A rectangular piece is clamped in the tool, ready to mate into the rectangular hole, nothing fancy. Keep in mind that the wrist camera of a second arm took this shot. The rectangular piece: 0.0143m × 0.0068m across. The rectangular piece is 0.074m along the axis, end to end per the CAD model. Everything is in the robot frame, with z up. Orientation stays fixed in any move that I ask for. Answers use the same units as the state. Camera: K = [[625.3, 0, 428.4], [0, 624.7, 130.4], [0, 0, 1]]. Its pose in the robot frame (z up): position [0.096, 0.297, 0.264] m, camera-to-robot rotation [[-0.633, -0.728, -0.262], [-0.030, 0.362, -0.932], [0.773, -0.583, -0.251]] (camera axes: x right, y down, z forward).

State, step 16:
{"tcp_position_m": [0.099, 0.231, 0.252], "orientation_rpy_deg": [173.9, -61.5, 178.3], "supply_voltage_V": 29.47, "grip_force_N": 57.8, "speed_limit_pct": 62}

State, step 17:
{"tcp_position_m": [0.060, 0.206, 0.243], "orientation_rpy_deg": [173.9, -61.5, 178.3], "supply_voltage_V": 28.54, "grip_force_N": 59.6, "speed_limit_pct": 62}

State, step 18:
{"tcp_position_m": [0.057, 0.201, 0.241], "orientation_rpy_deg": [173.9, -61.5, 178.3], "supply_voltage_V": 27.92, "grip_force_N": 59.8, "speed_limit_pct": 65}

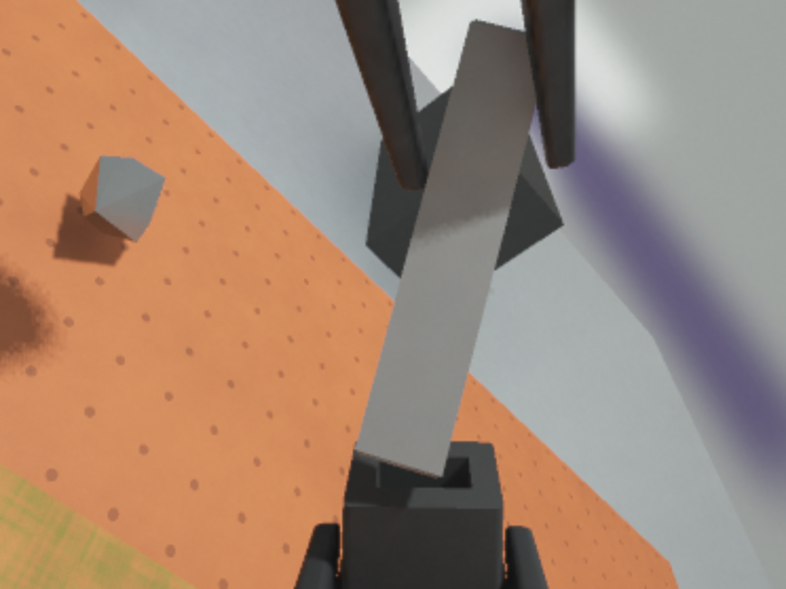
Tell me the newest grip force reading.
59.8 N
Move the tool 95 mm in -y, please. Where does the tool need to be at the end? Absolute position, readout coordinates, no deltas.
[0.057, 0.106, 0.241]
